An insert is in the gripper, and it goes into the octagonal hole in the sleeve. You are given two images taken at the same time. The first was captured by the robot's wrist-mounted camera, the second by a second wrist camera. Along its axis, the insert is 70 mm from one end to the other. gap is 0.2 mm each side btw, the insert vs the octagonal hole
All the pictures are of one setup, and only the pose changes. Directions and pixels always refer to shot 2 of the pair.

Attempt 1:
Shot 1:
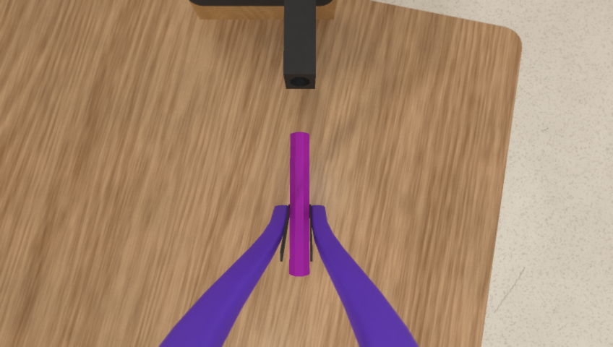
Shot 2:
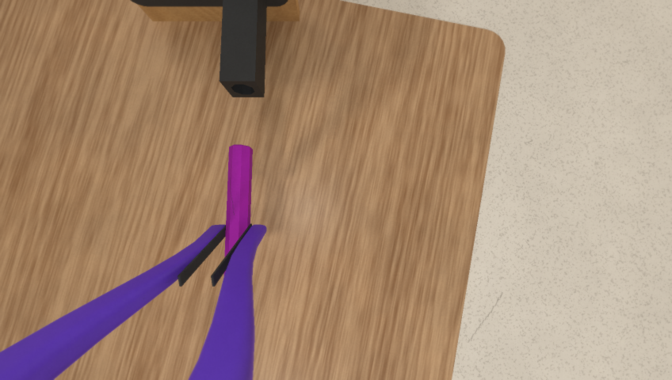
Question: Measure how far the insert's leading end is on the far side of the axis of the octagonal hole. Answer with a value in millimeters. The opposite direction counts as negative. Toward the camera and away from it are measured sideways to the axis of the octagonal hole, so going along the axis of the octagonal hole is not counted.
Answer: 0

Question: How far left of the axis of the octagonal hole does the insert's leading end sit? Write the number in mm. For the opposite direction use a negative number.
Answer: 0

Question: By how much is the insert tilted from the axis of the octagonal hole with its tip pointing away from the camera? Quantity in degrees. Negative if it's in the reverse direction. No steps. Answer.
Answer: 0.0
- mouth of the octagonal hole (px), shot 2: [243, 89]

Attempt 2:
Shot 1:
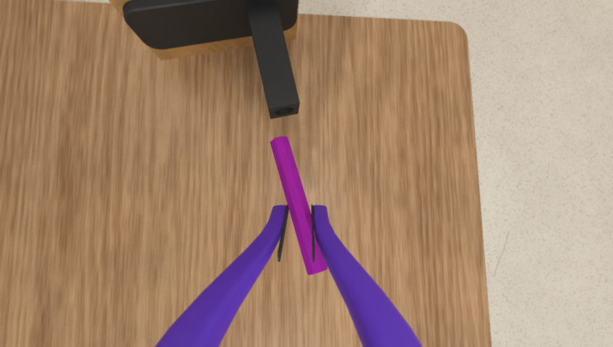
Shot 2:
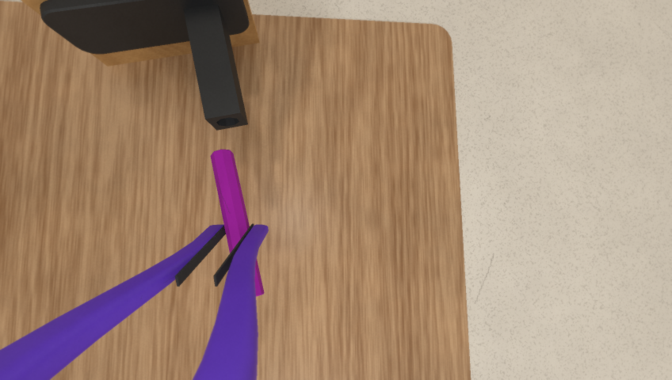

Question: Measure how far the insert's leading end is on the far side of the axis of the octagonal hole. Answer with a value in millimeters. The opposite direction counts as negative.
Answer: +2

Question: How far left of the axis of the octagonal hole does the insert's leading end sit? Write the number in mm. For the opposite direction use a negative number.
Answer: +6

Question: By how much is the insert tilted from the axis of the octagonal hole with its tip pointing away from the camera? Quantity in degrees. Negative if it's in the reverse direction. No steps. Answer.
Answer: +10.9
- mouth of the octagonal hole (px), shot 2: [228, 122]

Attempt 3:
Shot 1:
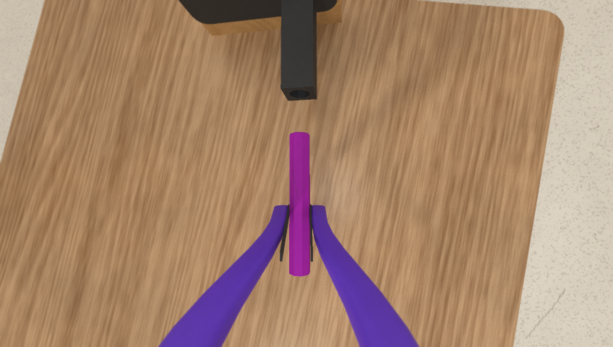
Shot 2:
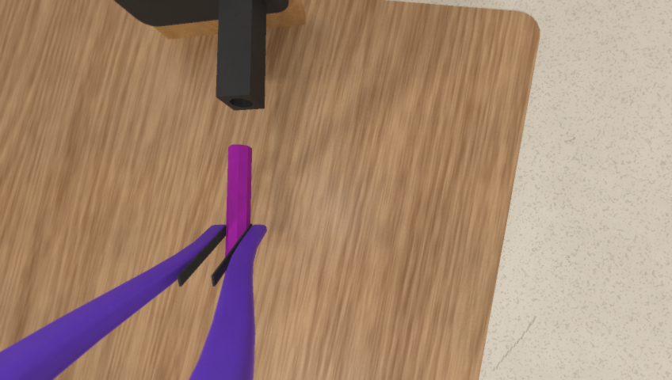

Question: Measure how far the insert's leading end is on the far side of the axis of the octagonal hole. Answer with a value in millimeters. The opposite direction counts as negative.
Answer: 0

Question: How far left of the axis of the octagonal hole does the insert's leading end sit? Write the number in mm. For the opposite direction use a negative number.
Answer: 0

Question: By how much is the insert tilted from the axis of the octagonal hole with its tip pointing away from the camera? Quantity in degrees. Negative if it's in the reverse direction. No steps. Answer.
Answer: -0.2
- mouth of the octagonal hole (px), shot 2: [241, 103]

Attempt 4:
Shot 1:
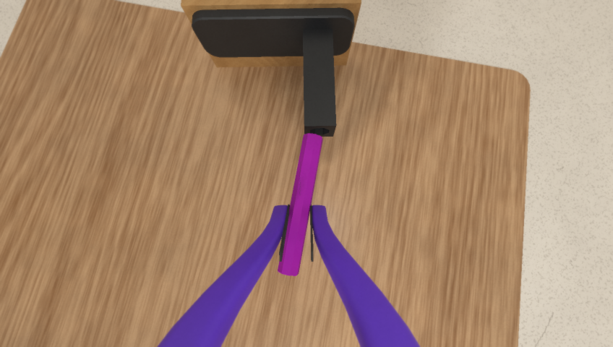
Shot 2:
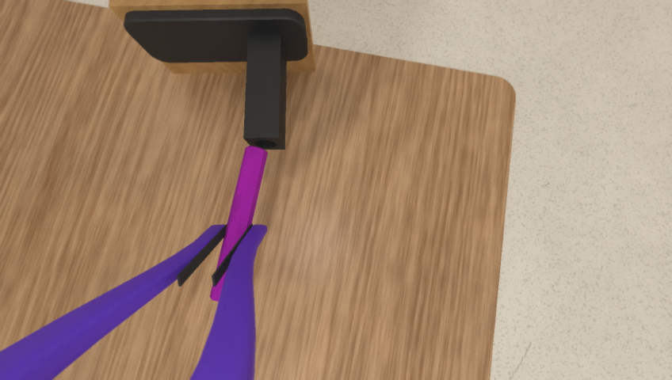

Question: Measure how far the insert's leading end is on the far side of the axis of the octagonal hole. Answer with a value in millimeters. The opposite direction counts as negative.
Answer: -1

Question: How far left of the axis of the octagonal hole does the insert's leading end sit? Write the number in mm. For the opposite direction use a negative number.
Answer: +4

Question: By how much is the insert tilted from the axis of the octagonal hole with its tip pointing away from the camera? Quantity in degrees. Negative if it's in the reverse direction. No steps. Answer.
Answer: -4.6
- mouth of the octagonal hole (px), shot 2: [265, 144]
